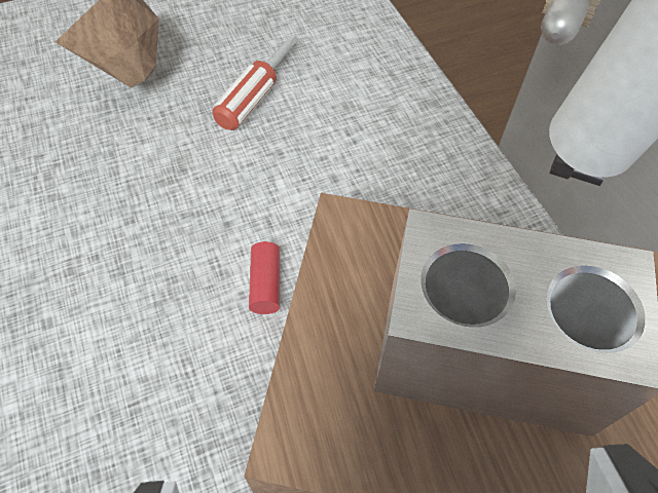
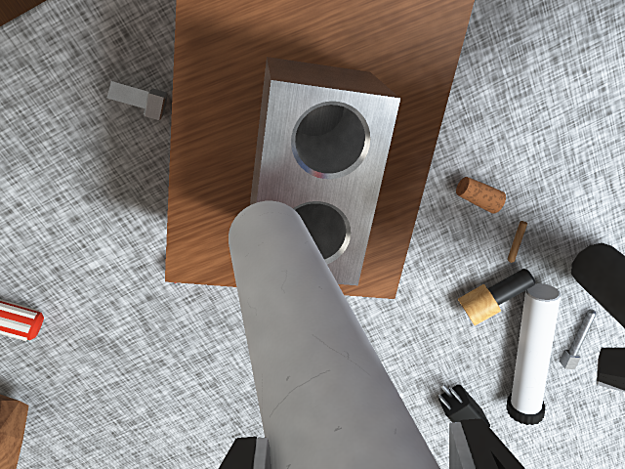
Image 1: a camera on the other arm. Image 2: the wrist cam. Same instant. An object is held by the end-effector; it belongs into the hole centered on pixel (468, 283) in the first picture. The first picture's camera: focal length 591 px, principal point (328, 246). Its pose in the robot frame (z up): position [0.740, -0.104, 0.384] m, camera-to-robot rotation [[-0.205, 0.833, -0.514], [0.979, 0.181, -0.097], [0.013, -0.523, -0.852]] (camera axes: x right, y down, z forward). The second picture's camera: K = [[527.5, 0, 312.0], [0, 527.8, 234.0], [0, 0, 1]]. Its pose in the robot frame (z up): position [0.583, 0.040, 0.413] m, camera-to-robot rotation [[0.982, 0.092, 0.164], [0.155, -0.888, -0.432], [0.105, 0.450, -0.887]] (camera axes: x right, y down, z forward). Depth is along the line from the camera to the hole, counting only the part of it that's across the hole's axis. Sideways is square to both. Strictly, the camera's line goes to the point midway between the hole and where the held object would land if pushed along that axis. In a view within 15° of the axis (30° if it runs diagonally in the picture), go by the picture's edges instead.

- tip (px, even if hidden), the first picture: (591, 140)
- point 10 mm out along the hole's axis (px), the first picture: (474, 270)
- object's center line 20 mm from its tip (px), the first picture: (624, 100)
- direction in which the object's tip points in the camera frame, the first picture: [-0.07, 0.42, 0.91]
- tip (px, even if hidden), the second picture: (267, 236)
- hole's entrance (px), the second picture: (314, 235)
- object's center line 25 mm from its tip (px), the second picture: (278, 266)
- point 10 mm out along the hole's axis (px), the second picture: (316, 244)
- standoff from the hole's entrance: 56.0 mm
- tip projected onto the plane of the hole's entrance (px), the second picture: (263, 181)
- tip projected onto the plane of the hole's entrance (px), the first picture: (536, 235)
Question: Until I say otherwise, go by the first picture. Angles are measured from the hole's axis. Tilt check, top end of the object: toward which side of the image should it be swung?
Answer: Left
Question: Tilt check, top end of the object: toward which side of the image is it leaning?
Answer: Right
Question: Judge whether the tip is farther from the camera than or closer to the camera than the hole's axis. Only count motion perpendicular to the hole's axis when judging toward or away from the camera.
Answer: farther
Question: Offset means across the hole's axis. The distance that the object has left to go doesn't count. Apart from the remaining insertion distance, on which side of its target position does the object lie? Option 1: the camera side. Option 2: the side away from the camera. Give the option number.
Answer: 2
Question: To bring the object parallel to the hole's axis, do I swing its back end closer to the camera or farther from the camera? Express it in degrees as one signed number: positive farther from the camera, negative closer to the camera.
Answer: 4
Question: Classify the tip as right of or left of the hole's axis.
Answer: right
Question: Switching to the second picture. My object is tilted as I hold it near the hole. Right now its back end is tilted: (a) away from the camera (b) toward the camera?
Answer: b
